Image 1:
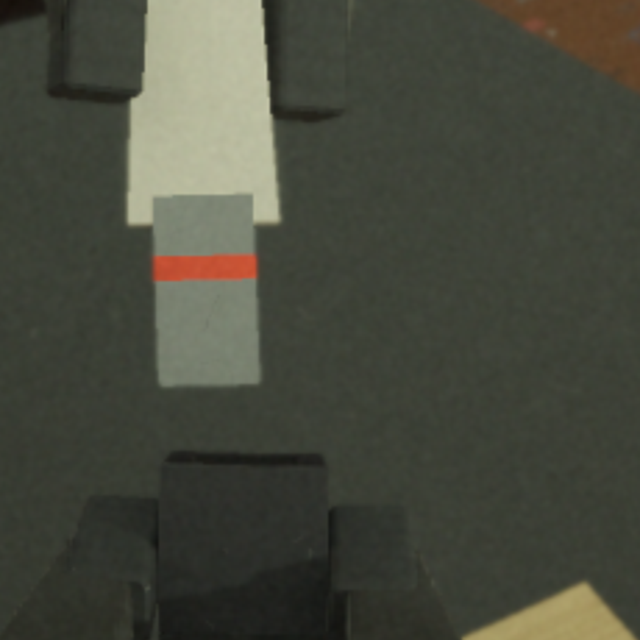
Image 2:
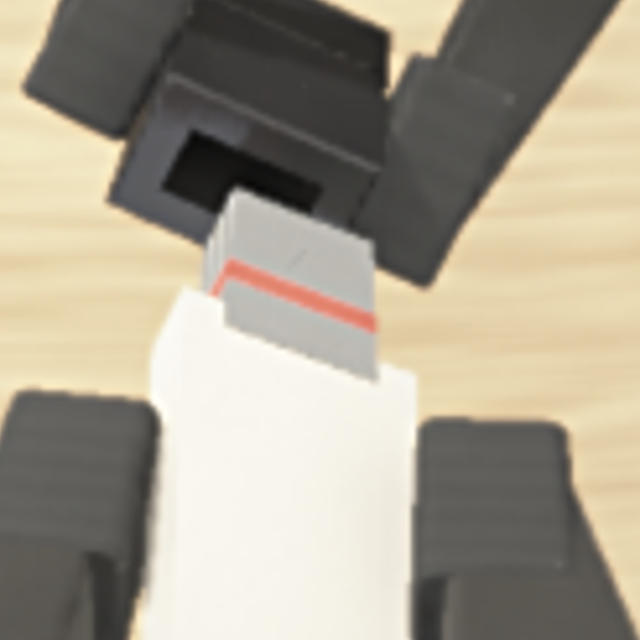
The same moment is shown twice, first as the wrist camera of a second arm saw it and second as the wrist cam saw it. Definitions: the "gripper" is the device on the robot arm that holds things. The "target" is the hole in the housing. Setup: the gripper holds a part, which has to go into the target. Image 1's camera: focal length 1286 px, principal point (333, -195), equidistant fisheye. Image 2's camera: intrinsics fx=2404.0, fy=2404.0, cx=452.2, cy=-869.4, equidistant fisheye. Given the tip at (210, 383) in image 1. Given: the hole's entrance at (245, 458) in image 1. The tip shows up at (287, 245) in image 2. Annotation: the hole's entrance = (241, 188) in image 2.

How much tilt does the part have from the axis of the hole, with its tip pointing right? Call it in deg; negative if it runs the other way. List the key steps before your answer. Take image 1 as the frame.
Tip at (210, 383)
30 mm back along its center line: (201, 108)
If it were straight, that would be at (216, 108)
The difference has a component of 15.6 px left
At about 9.21 px/mm, that's 15.6 / 9.21 = 1.7 mm
Its back end leans asin(1.7 / 30) = 3° that way, so its tip points right
Answer: +3
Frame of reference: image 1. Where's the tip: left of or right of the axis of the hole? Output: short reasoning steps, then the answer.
Tip at (210, 383), hole at (245, 458)
Gap along the axis ≈ 8.2 mm
Pushed straight in, it lands at (209, 459)
Its miss has a component of 36.5 px left
Scale that way ≈ 9.54 px/mm
Offset = 36.5 / 9.54 = 3.8 mm
Answer: Left
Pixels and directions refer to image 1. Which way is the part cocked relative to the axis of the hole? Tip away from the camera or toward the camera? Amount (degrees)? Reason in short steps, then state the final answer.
Tip at (210, 383)
30 mm back along its center line: (201, 108)
If it were straight, that would be at (216, 108)
The difference has a component of 0.1 px toward the camera
At about 1.4 px/mm, that's 0.1 / 1.4 = 0.1 mm
Its back end leans asin(0.1 / 30) = 0° that way
Answer: 0°
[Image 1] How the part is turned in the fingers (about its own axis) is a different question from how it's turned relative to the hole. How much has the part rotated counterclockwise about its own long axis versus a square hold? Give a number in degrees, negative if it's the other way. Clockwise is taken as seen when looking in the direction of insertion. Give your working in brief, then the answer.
Across its tip, its midline runs from (162, 384) to (257, 382)
Square in the fingers, that would run from (165, 385) to (254, 381)
So it's rolled about 22° clockwise
Answer: -22
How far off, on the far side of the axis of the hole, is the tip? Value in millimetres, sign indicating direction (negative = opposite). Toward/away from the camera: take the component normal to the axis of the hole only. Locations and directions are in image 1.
-1.0
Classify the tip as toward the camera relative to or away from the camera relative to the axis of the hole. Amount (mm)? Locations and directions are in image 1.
Toward, 1.0 mm
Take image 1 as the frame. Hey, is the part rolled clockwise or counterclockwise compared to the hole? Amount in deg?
Counterclockwise, 1°
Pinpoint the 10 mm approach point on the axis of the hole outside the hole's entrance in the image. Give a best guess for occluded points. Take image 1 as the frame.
(246, 367)
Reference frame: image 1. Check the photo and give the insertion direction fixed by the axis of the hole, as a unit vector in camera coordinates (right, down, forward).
[-0.01, 0.92, -0.38]
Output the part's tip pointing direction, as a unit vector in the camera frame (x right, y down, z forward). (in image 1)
[0.05, 0.93, -0.37]
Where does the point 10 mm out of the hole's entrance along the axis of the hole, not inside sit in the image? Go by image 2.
(229, 246)
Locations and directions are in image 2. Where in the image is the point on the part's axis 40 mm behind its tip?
(279, 559)
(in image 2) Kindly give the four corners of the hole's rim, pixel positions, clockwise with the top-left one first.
(191, 126), (325, 187), (291, 249), (158, 189)
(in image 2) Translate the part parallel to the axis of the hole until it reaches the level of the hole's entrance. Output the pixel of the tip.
(295, 197)
